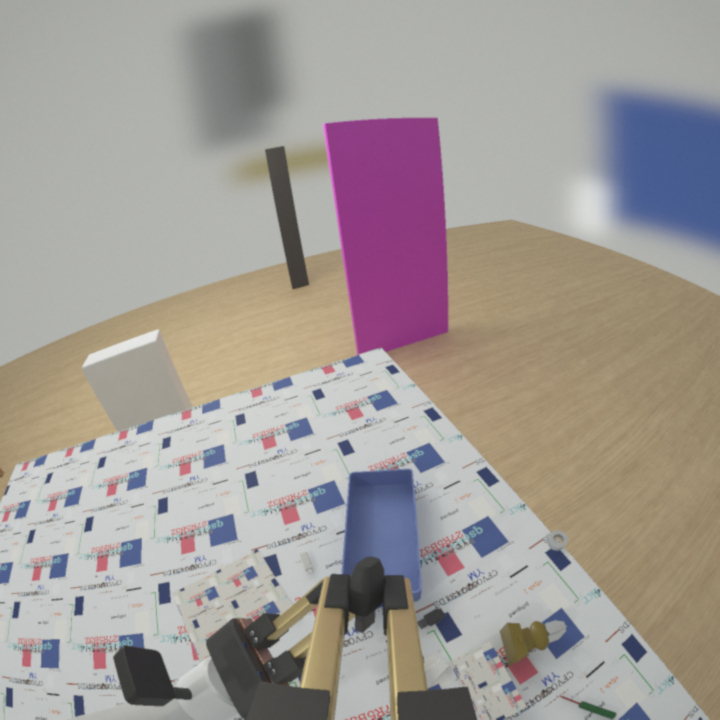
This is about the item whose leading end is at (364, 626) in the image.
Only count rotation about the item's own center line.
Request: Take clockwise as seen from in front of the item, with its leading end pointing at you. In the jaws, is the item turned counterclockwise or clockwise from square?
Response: Counterclockwise
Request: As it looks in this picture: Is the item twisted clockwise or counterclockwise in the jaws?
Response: Clockwise
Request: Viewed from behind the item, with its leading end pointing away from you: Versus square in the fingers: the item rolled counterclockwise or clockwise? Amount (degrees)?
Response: 30 deg clockwise
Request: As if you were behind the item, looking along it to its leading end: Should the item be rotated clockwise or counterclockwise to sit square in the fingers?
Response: Counterclockwise
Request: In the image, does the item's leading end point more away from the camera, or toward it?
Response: Away
